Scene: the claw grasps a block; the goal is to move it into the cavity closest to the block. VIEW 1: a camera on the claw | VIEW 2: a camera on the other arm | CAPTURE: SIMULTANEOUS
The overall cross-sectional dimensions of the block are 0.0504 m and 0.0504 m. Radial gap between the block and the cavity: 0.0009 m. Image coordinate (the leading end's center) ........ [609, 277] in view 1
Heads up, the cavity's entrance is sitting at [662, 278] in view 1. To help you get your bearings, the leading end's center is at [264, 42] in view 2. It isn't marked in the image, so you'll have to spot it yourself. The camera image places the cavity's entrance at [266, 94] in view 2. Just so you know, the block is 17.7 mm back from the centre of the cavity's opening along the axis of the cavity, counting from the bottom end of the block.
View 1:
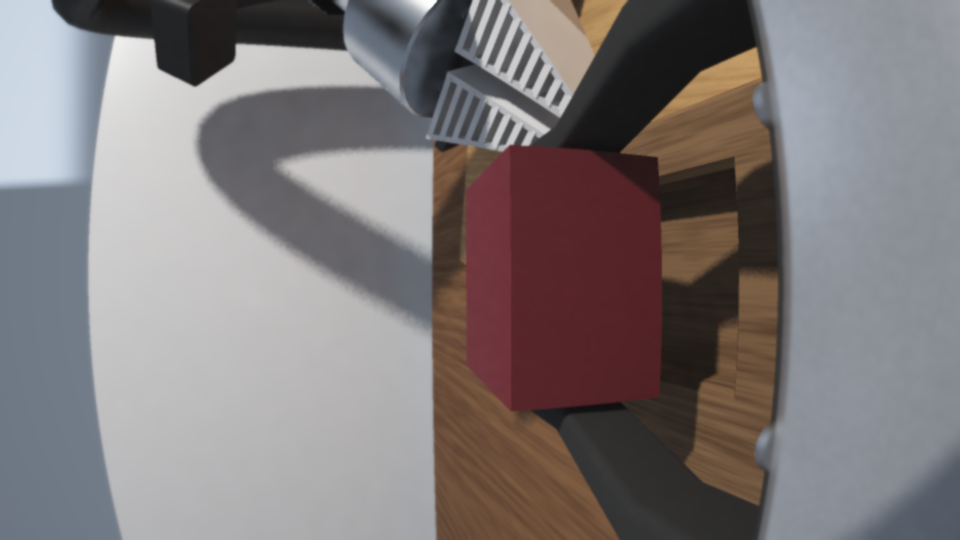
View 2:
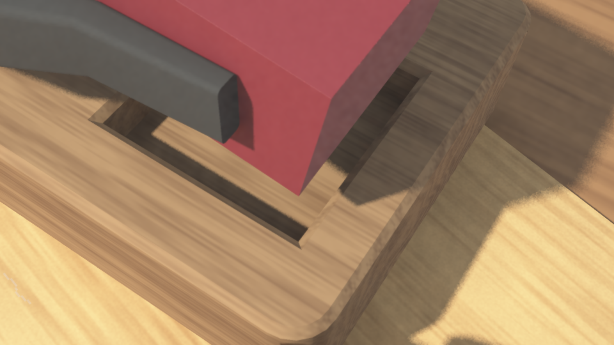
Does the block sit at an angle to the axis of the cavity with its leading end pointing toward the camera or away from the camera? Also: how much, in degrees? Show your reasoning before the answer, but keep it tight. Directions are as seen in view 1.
Leading end at [609, 277]
30 mm back along its center line: [493, 278]
If it were straight, that would be at [499, 277]
The difference has a component of 6.3 px away from the camera
At about 1.53 px/mm, that's 6.3 / 1.53 = 4.1 mm
Its tail end leans asin(4.1 / 30) = 8° that way, so its leading end points toward the camera
Answer: Toward, 8°
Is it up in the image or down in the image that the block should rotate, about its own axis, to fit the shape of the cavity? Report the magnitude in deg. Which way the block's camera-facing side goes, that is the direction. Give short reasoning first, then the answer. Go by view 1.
Across its leading end, its midline runs from [607, 178] to [608, 375]
Matched to the cavity, that would run from [607, 178] to [608, 375]
So it's rolled about 0°
Answer: 0°
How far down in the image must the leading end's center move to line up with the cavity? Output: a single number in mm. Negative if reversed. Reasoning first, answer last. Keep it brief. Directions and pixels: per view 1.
Leading end at [609, 277], cavity at [662, 278]
Gap along the axis ≈ 17.7 mm
Pushed straight in, it lands at [662, 277]
Its miss has a component of 1.3 px up in the image
Scale that way ≈ 3.7 px/mm
Offset = 1.3 / 3.7 = 0.4 mm
Answer: 0.4
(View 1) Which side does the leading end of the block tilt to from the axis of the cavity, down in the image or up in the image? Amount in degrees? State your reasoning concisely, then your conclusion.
Leading end at [609, 277]
30 mm back along its center line: [493, 278]
If it were straight, that would be at [499, 277]
The difference has a component of 0.2 px down in the image
At about 4.33 px/mm, that's 0.2 / 4.33 = 0.0 mm
Its tail end leans asin(0.0 / 30) = 0° that way
Answer: 0°
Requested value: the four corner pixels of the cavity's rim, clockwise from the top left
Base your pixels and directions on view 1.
[608, 195], [729, 166], [729, 390], [608, 359]
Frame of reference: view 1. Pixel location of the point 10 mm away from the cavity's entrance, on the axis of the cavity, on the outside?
[633, 278]
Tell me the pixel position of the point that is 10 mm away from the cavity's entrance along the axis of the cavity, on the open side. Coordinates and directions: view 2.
[265, 65]
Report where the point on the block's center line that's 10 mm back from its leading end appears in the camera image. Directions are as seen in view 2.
[269, 10]
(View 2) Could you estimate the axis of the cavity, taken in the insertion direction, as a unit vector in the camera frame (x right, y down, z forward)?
[-0.04, 0.54, 0.84]
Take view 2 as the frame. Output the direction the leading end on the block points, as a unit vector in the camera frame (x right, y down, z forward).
[-0.16, 0.47, 0.87]
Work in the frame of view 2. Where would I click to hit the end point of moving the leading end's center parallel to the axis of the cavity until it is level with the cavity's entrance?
[265, 95]
